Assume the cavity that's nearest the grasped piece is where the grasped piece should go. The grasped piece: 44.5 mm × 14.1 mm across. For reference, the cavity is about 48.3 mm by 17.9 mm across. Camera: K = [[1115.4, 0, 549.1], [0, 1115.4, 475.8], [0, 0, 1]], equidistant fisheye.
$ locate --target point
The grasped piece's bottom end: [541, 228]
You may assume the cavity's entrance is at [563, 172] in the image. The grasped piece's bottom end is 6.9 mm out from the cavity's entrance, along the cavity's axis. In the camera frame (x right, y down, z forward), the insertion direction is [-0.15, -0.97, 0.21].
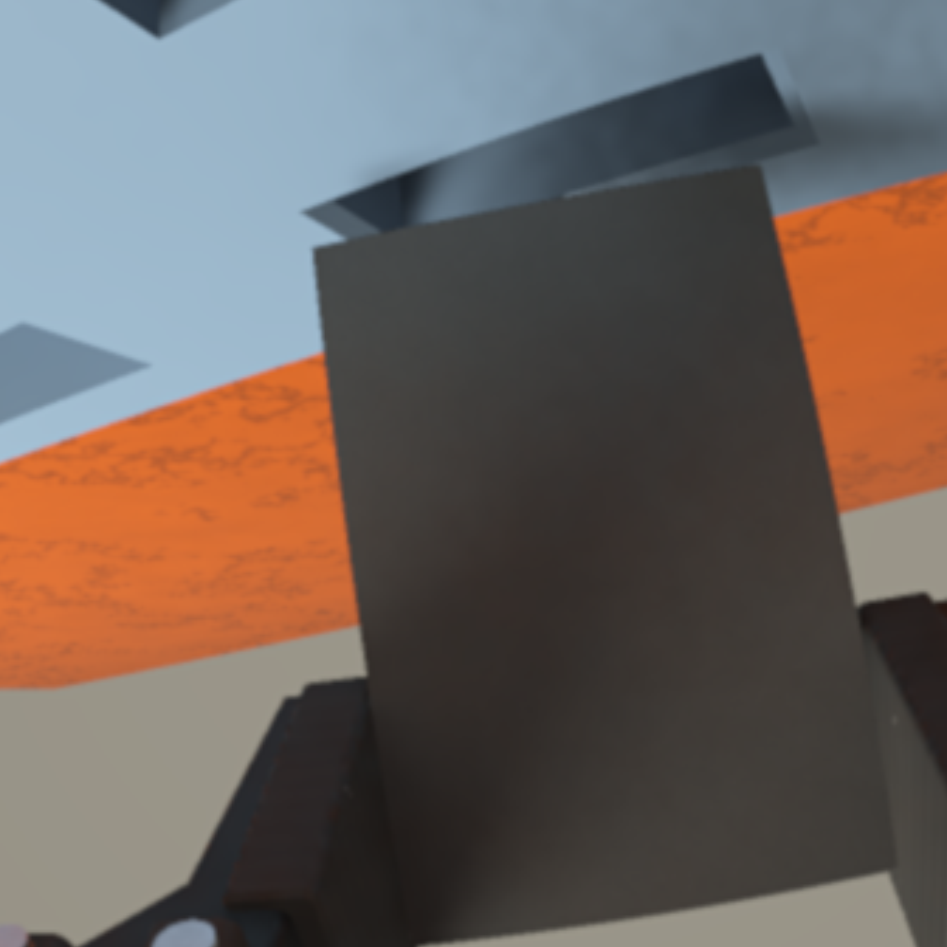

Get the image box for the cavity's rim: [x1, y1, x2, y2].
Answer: [324, 63, 799, 262]

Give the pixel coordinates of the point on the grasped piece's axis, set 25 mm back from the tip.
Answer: [582, 466]

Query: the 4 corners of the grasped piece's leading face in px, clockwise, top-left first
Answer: [311, 246], [760, 163], [748, 217], [348, 291]

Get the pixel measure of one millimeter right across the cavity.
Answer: 9.5

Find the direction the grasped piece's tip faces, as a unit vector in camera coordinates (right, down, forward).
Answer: [-0.16, -0.97, 0.17]

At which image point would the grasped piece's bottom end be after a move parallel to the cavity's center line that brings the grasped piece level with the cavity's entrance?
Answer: [531, 169]

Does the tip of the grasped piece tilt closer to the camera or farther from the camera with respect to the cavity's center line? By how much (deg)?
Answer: 3° closer

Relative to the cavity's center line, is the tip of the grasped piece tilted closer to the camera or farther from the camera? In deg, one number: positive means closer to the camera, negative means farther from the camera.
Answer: 3

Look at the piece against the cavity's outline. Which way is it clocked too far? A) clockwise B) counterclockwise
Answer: A

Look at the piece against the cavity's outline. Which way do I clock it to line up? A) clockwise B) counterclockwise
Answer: B

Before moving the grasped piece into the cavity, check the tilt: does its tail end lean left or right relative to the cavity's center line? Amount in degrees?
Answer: 1° right

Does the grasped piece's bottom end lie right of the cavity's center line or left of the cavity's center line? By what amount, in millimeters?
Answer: 3.2 mm left

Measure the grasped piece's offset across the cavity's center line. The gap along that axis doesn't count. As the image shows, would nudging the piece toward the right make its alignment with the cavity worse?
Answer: No
